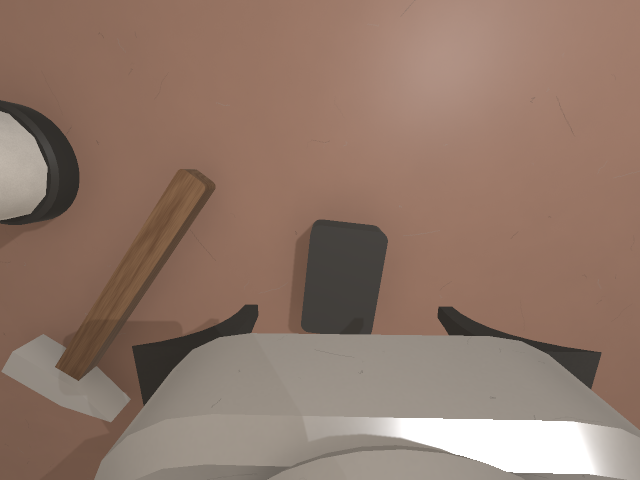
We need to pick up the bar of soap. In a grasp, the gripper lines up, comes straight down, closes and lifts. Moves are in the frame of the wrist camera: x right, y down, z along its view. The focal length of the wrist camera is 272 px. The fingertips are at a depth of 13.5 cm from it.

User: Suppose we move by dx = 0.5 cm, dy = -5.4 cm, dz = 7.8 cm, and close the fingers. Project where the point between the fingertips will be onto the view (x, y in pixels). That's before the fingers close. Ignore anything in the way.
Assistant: (343, 216)

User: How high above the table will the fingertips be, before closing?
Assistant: 0.5 cm

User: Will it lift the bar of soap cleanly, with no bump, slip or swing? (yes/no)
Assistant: no
